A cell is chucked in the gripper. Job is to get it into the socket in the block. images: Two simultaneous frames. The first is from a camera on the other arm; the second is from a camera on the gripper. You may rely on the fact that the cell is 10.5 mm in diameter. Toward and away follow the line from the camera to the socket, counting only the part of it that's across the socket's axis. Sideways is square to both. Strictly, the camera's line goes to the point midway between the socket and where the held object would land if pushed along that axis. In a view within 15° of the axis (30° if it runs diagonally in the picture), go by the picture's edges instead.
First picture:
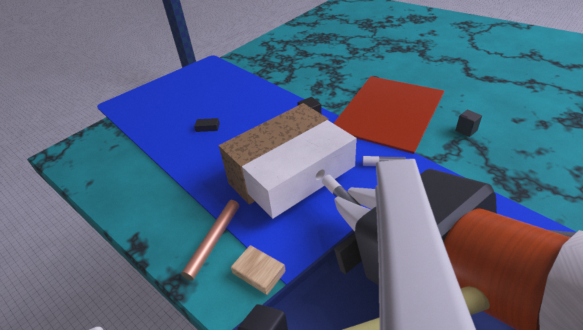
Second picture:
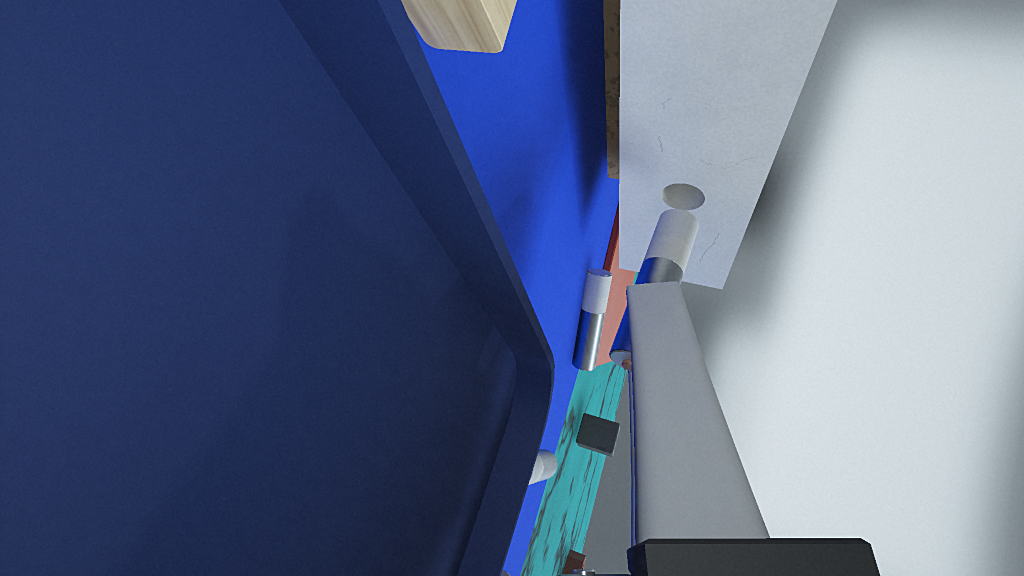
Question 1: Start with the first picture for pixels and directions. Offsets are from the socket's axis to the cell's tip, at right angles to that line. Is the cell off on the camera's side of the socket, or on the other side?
the camera's side
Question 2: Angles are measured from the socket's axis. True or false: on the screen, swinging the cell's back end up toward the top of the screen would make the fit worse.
False
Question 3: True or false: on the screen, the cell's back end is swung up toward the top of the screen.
False
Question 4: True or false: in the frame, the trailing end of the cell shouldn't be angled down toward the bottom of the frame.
True
